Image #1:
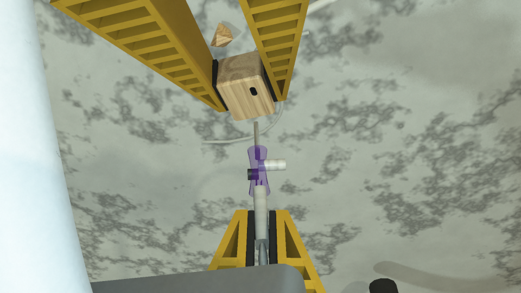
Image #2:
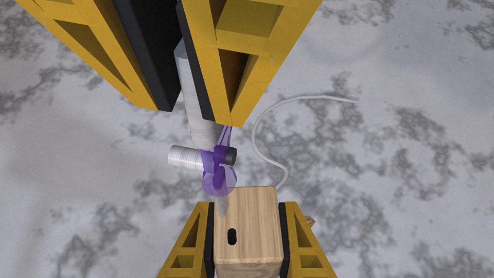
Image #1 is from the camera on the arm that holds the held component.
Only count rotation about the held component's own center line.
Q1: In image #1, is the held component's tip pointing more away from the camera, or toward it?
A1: away
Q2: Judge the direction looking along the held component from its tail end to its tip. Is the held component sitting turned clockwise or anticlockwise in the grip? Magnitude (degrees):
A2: 0°
